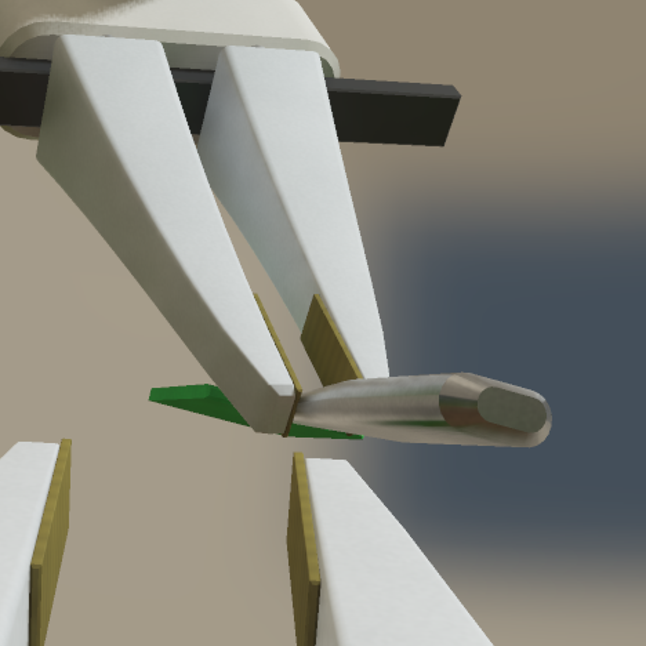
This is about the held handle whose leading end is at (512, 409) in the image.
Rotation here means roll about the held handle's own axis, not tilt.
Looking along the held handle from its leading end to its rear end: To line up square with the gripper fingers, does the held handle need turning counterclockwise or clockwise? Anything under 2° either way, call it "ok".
counterclockwise
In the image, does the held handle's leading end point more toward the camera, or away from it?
toward
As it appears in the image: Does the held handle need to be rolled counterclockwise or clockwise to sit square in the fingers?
counterclockwise
